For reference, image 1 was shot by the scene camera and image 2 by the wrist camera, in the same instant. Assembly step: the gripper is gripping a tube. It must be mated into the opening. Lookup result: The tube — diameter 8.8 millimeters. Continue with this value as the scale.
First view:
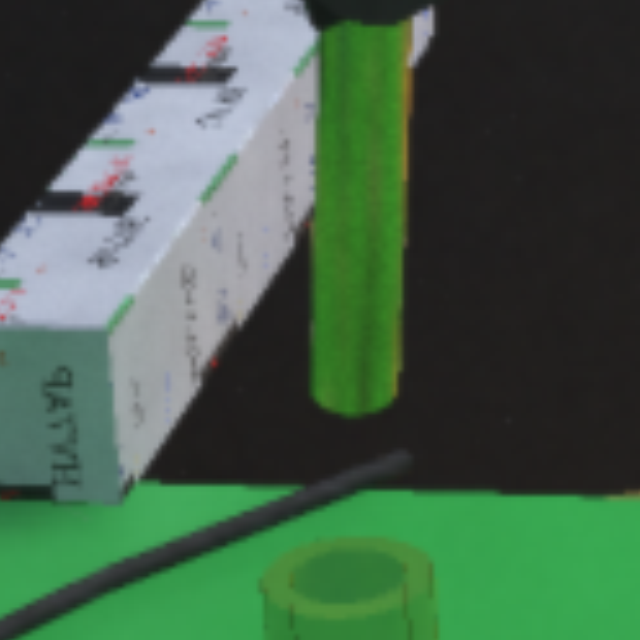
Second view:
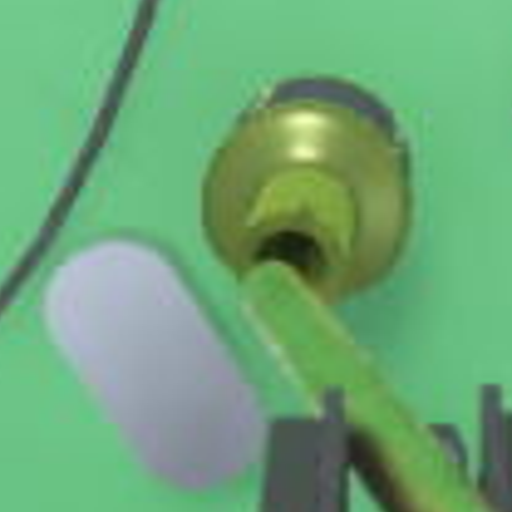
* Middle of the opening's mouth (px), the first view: x=347, y=576
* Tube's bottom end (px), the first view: x=353, y=384
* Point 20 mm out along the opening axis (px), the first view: x=335, y=394
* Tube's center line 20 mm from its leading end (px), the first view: x=358, y=230
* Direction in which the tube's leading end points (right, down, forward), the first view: [-0.07, 0.84, 0.55]
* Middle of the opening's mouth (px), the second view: x=290, y=265
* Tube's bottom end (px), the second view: x=271, y=291
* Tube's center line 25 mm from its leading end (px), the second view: x=315, y=350
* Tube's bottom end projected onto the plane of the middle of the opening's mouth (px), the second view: x=283, y=252
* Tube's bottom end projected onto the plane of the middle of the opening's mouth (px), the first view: x=365, y=567
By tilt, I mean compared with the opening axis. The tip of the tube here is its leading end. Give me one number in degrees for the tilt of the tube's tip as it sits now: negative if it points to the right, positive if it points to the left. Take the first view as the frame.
+4°
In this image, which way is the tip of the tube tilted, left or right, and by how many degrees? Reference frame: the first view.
Left, 4 degrees
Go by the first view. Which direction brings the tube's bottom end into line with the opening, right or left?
Left
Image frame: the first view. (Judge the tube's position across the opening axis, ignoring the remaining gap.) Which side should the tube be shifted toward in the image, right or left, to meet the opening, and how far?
Left, 1.8 mm
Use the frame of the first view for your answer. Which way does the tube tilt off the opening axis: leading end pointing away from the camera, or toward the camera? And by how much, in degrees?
Away, 18 degrees
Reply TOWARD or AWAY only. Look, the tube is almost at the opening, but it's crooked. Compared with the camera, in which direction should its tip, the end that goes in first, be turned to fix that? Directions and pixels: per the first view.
TOWARD
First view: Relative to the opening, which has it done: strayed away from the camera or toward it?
away
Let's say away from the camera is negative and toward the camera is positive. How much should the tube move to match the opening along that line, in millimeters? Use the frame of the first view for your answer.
+1.5 mm
